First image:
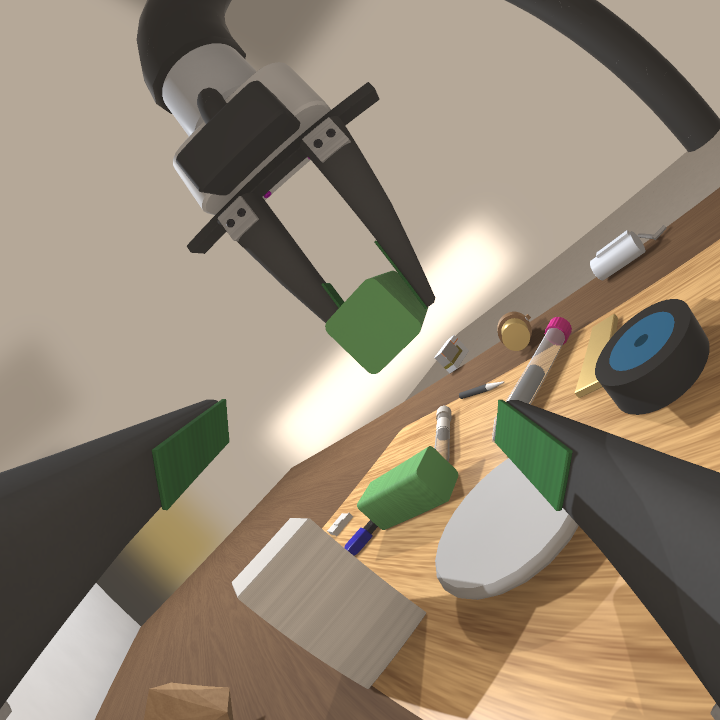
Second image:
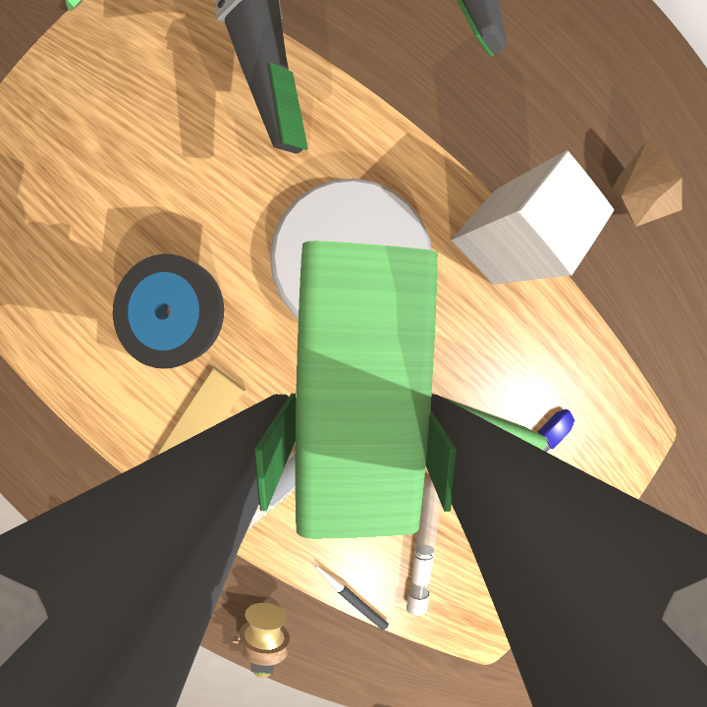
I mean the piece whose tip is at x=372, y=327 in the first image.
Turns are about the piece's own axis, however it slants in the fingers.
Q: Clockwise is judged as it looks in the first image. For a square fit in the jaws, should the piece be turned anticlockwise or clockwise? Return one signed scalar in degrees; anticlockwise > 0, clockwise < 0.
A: -9

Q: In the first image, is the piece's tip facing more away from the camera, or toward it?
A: Toward
